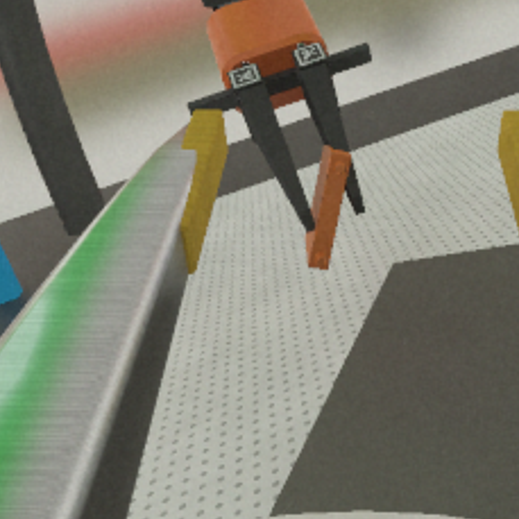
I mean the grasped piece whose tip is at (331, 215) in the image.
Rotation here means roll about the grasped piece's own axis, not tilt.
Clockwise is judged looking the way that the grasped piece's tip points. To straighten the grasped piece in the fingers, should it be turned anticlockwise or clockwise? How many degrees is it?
Clockwise, 30°
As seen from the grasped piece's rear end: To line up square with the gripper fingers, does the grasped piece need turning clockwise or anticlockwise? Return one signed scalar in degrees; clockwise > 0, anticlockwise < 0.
+30
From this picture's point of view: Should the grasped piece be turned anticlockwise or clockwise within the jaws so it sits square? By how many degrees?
Anticlockwise, 30°
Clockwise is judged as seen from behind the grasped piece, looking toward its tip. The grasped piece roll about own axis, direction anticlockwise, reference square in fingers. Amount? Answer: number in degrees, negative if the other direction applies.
+30
